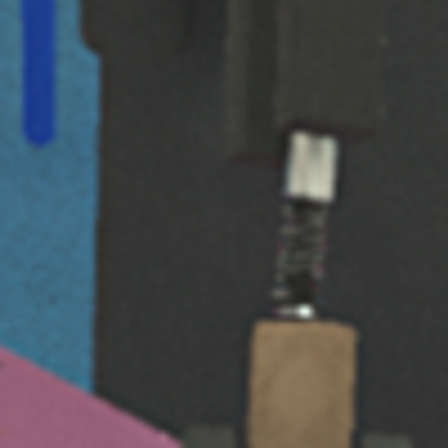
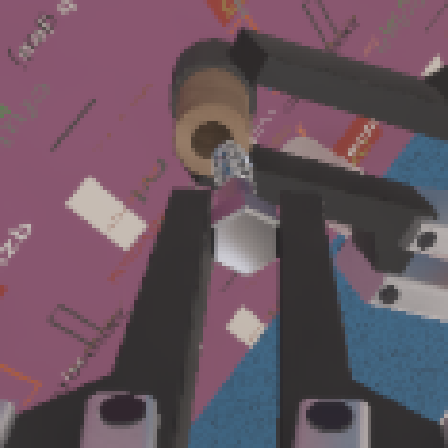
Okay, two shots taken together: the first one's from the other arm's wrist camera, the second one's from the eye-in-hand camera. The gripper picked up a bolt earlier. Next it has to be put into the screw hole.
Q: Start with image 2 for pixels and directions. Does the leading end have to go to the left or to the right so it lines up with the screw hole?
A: Left
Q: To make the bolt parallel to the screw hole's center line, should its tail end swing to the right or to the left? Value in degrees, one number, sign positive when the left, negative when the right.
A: 4.0
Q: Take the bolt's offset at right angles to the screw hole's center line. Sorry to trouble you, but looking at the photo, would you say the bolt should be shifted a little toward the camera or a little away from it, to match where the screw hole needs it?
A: toward
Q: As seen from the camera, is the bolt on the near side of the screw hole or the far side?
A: far
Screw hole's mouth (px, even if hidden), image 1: (305, 328)
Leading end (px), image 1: (296, 316)
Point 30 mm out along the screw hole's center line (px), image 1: (317, 101)
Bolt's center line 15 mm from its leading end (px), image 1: (307, 198)
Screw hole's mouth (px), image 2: (212, 141)
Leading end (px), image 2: (229, 158)
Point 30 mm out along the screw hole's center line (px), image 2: (210, 222)
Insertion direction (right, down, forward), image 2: [-0.02, -0.31, 0.95]
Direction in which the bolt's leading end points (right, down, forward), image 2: [-0.08, -0.30, 0.95]
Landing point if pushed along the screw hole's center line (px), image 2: (229, 155)
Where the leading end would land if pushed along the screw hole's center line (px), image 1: (296, 324)
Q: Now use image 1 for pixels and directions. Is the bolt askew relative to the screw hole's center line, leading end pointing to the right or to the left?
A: Left
